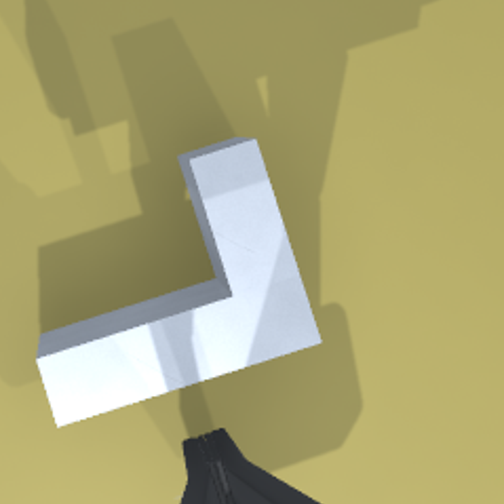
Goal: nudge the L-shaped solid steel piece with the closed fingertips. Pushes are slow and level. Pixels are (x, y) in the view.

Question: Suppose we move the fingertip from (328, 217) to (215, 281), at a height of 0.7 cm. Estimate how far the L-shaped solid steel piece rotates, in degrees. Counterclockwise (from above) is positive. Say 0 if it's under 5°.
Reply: 0
